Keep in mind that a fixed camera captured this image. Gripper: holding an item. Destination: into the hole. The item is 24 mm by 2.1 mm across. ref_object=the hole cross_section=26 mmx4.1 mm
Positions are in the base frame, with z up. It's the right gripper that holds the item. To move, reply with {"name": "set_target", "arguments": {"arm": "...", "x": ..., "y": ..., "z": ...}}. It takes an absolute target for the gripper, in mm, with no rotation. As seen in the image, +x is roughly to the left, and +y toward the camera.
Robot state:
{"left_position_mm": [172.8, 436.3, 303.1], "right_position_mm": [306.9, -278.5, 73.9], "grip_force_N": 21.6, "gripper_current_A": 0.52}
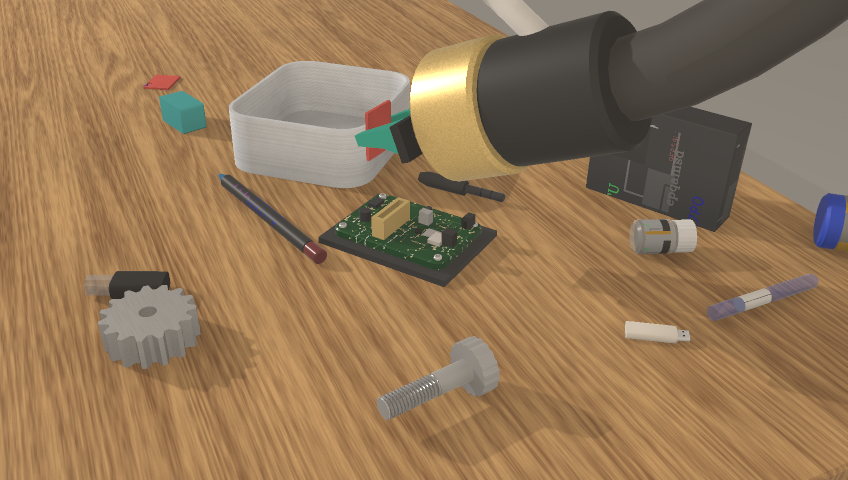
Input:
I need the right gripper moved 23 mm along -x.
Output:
{"name": "set_target", "arguments": {"arm": "right", "x": 283.9, "y": -278.5, "z": 73.9}}
